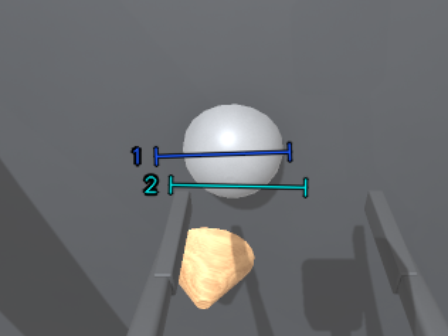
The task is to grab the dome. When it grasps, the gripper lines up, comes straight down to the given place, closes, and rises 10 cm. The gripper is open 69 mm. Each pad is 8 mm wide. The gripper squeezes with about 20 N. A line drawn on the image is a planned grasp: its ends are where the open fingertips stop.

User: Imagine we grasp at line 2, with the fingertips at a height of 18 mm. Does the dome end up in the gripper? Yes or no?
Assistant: No
